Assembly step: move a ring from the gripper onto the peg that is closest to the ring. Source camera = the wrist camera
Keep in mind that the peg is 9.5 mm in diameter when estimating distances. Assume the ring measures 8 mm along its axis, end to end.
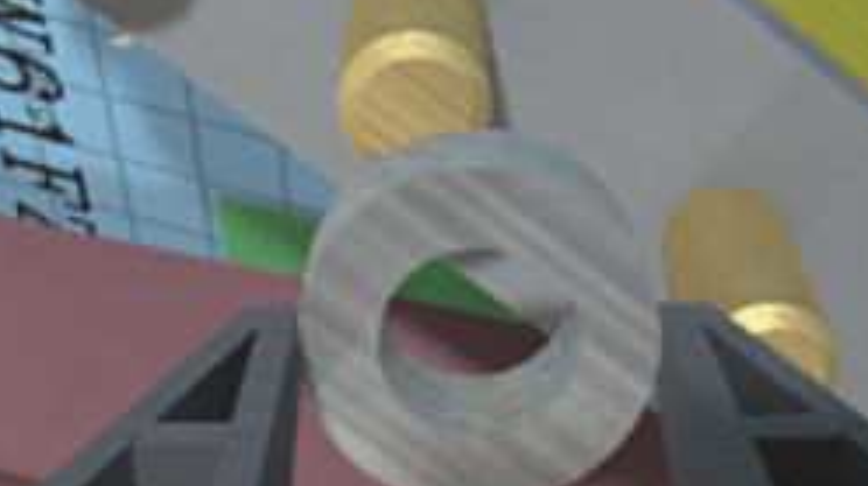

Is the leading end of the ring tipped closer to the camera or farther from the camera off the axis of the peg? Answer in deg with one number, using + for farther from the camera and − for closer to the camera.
6
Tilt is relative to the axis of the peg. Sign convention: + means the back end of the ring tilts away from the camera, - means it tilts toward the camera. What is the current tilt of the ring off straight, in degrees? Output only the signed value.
-6
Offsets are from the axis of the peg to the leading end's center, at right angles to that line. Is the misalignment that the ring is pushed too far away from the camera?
Yes
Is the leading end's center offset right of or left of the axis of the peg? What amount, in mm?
right, 3 mm
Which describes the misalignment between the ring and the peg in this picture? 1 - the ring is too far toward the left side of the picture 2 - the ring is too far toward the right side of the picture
2
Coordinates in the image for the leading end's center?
(475, 290)
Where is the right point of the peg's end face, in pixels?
(471, 110)
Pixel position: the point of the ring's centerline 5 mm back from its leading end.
(477, 324)
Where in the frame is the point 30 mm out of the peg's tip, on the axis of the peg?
(409, 344)
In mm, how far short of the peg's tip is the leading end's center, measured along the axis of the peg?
14 mm
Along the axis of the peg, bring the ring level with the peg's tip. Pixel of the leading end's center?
(470, 186)
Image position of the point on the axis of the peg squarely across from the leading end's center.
(412, 207)
